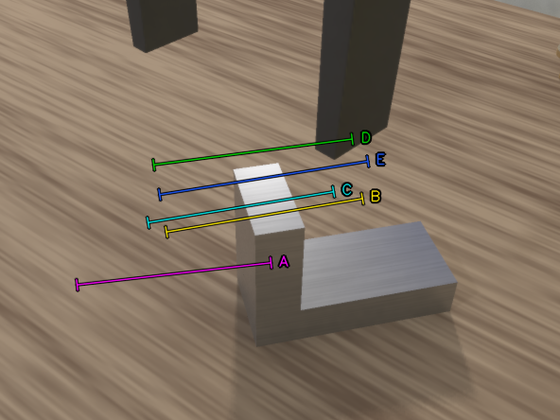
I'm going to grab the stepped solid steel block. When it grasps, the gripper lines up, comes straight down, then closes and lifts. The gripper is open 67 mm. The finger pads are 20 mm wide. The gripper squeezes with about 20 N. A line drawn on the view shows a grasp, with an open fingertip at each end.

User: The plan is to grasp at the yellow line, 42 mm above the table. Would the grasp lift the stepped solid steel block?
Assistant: Yes.
